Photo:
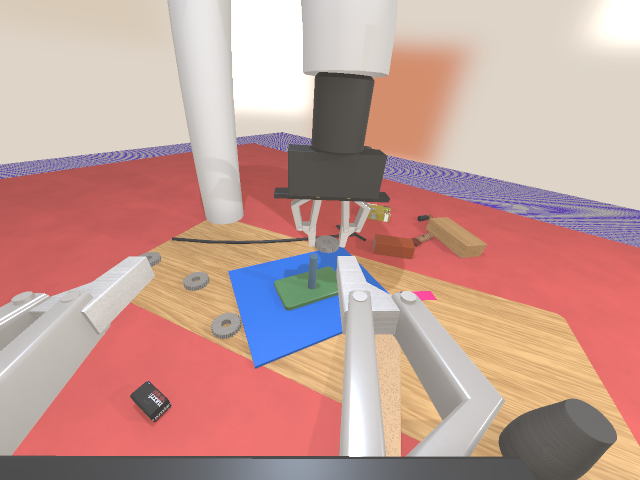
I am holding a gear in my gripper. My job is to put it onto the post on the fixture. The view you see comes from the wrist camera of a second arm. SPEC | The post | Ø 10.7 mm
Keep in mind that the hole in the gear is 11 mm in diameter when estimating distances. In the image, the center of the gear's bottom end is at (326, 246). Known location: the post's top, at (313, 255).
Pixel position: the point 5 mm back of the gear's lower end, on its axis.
(326, 242)

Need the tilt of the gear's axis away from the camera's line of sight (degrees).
56

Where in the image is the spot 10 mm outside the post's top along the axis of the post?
(314, 249)

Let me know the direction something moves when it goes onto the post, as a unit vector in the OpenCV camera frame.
[-0.07, 0.82, 0.56]

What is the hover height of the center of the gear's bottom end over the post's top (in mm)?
0.2

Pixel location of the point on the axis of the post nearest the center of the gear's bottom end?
(313, 255)

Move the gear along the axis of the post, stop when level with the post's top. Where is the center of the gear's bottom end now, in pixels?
(326, 246)

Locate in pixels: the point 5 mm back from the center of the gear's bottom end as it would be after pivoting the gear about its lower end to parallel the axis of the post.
(326, 242)

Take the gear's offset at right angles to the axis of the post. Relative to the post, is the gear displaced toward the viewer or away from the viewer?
Away from the viewer

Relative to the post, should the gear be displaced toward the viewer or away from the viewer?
Toward the viewer

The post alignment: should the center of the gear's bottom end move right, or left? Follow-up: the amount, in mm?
15.1 mm left
